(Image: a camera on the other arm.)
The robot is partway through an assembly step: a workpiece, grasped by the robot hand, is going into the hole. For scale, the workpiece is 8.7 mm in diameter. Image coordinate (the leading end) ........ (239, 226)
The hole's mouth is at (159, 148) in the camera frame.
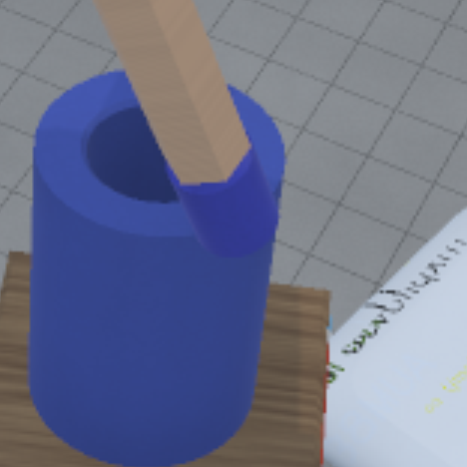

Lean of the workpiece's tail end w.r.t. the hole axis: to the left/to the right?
Left

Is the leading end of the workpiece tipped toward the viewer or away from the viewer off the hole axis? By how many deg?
Away, 13°

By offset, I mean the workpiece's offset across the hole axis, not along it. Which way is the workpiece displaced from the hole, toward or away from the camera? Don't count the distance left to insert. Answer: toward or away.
toward

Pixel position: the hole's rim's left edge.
(87, 140)

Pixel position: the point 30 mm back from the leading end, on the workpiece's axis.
(162, 46)

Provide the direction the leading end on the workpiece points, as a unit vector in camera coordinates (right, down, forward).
[0.29, 0.60, 0.75]

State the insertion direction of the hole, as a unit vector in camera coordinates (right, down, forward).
[-0.04, 0.76, 0.64]

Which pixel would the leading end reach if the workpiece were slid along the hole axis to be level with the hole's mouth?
(237, 237)
